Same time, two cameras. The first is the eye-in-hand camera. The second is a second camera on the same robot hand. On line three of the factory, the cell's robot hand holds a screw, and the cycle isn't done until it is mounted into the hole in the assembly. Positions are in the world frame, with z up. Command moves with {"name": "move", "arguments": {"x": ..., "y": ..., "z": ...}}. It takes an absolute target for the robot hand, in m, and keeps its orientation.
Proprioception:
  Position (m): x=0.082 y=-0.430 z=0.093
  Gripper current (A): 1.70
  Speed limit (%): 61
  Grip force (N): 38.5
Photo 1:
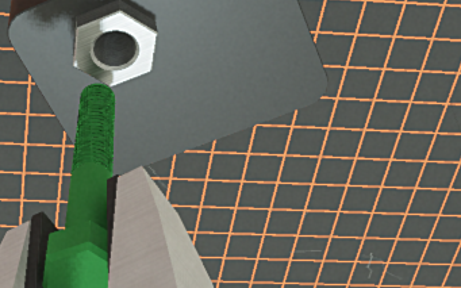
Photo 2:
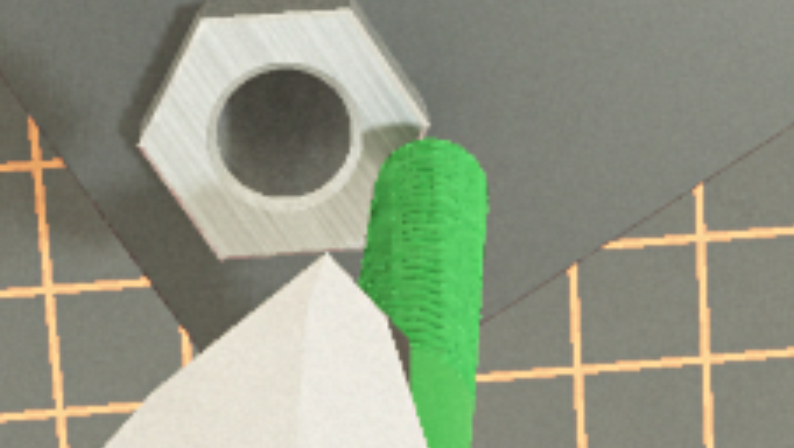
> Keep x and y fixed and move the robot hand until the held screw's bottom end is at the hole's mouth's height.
{"name": "move", "arguments": {"x": 0.082, "y": -0.430, "z": 0.089}}

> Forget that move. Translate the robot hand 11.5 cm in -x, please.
{"name": "move", "arguments": {"x": -0.033, "y": -0.430, "z": 0.093}}
